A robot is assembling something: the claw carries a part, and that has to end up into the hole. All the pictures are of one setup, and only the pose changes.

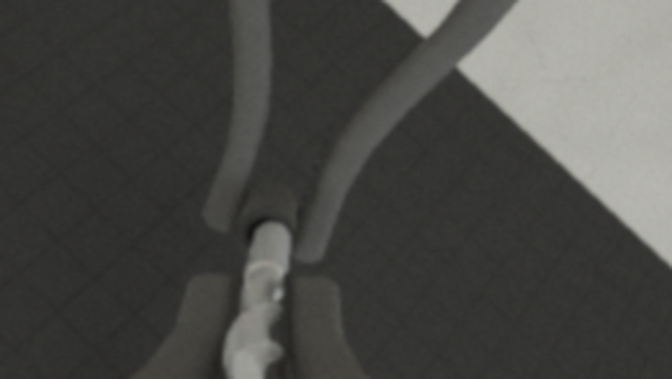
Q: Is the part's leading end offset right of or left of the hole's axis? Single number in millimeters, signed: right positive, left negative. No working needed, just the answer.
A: 1.4

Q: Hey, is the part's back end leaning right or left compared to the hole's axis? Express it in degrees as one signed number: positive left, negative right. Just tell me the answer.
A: 0

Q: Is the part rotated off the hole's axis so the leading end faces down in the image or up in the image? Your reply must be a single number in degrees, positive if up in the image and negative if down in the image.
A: 0

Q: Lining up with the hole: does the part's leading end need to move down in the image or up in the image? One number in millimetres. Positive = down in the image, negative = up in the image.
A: -0.4

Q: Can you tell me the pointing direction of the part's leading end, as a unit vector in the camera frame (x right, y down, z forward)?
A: [0.00, -0.12, 0.99]

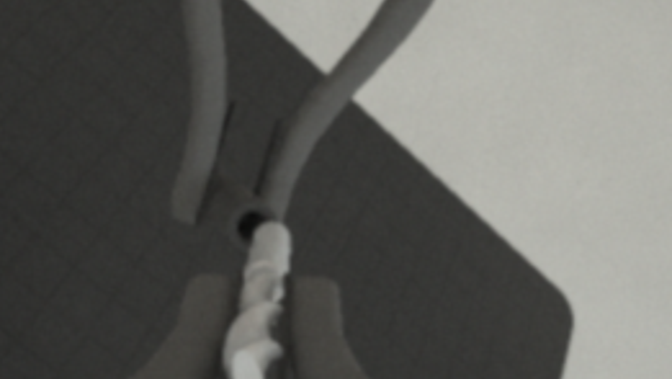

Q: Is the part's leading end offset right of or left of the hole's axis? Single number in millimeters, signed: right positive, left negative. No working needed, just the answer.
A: -2.2

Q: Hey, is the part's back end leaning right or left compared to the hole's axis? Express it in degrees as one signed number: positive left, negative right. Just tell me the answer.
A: 16

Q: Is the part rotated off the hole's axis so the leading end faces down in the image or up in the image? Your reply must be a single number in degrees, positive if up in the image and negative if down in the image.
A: -3

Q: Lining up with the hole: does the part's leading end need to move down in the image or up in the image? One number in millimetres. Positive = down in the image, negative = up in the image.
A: 3.4

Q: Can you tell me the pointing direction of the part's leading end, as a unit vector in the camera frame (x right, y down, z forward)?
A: [0.00, -0.12, 0.99]

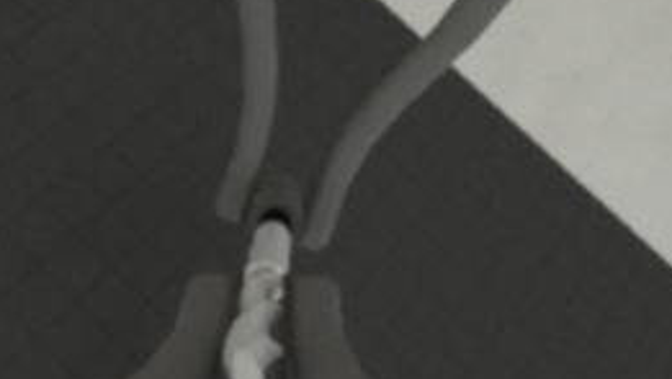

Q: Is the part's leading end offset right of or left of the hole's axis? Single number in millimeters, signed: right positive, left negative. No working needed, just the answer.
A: 0.0

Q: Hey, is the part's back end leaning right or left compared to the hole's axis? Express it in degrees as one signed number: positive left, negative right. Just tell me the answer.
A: 0

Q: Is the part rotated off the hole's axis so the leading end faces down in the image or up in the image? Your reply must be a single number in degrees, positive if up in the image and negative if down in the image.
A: 0

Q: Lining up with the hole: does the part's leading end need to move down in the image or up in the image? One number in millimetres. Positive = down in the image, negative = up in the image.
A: 0.0

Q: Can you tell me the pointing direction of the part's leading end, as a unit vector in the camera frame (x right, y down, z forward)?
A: [0.00, -0.12, 0.99]

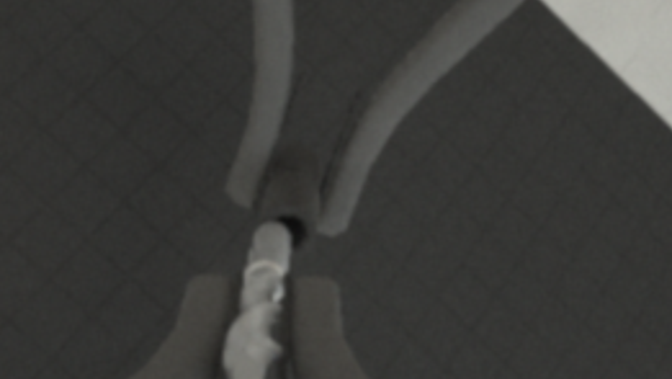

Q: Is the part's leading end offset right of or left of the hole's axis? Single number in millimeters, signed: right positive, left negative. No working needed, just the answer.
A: -3.0

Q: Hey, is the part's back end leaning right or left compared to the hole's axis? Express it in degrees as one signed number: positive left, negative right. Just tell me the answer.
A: 0

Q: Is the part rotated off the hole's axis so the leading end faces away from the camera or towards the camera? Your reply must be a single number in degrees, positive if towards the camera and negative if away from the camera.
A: -12

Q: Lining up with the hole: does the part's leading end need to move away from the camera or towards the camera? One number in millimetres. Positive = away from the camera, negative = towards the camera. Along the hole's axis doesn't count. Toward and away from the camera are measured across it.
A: -1.5

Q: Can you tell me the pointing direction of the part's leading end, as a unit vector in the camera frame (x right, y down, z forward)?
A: [0.00, -0.12, 0.99]

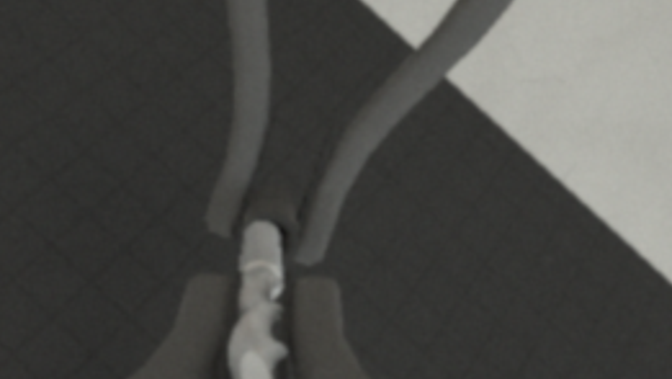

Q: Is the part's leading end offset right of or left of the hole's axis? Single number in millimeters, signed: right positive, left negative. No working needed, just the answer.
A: -1.9

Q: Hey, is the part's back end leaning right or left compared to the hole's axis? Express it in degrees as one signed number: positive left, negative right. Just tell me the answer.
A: 0

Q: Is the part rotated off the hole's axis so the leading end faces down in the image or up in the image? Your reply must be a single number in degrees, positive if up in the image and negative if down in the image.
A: 0

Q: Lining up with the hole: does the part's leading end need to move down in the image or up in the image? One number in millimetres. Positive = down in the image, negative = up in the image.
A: 1.7

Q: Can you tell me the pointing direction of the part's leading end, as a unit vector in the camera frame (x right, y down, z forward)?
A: [-0.03, -0.12, 0.99]

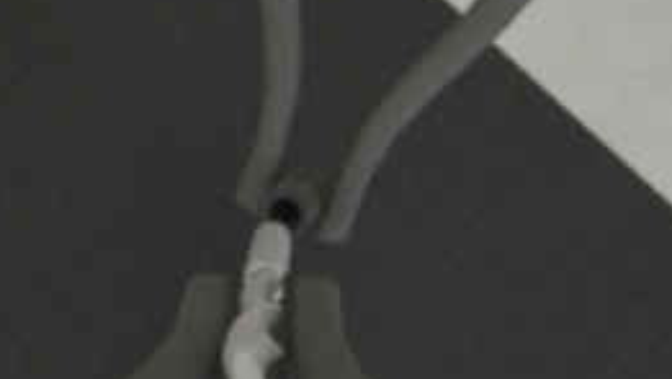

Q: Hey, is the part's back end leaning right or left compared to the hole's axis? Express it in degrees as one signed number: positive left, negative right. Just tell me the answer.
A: -7

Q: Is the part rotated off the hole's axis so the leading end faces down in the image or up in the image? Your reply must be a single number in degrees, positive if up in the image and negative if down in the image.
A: 0

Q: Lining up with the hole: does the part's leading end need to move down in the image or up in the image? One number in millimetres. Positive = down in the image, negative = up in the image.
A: -2.2

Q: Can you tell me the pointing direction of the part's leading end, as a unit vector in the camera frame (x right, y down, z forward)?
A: [0.00, -0.12, 0.99]

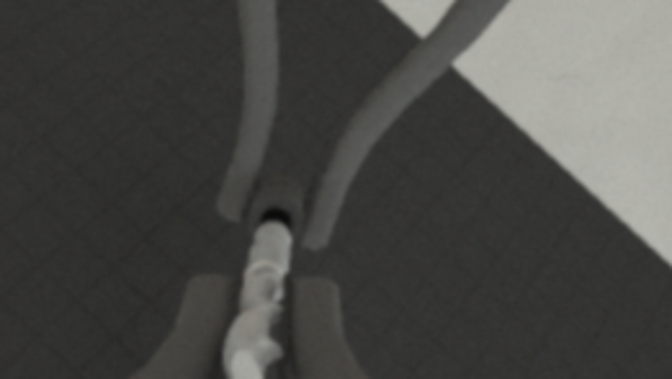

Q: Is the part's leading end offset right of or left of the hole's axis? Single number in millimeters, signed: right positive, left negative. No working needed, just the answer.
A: 0.0

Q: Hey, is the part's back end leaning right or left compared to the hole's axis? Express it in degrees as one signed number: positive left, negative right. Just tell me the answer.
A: 0

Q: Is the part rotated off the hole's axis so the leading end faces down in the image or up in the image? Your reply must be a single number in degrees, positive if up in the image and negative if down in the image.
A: 0

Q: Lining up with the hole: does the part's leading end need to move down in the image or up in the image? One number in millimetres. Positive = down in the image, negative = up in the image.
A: 0.0

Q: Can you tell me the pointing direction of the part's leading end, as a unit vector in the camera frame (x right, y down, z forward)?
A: [0.00, -0.12, 0.99]

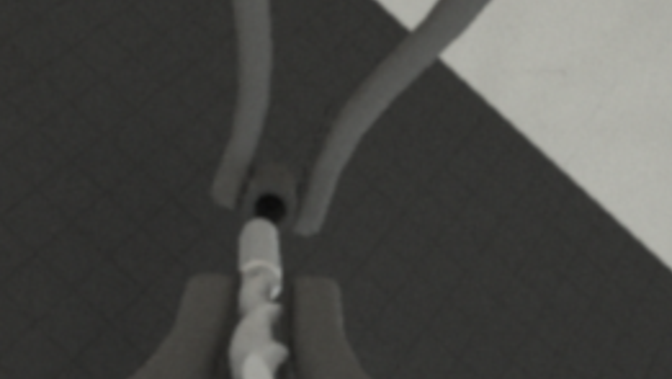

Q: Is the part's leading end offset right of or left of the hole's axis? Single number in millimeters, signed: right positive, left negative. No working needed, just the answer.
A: -1.5

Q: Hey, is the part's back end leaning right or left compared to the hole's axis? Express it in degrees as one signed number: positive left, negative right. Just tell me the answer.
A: -2

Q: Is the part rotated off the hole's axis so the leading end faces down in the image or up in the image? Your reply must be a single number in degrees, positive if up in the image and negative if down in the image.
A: 1

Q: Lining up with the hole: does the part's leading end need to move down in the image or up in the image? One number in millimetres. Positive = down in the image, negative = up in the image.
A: -1.6

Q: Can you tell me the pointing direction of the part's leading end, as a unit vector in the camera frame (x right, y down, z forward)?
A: [-0.04, -0.13, 0.99]
